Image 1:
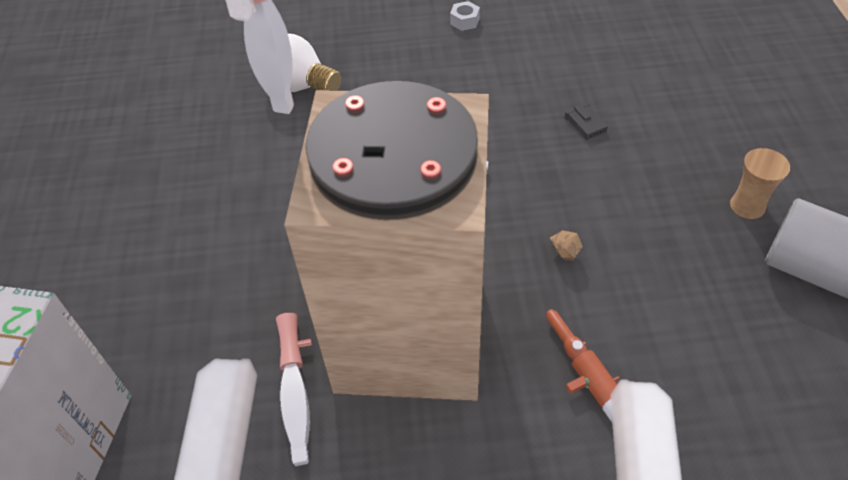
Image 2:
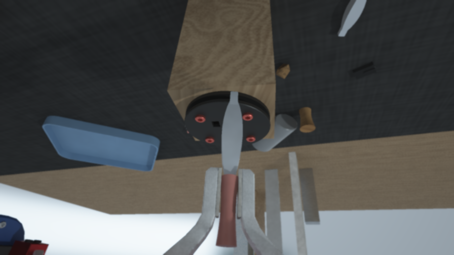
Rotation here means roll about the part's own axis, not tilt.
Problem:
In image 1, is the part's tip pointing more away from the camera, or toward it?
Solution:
away
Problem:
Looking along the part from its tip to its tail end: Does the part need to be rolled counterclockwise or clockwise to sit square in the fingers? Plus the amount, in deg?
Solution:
0 deg
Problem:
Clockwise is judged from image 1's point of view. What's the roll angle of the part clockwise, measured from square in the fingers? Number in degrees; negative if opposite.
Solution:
0
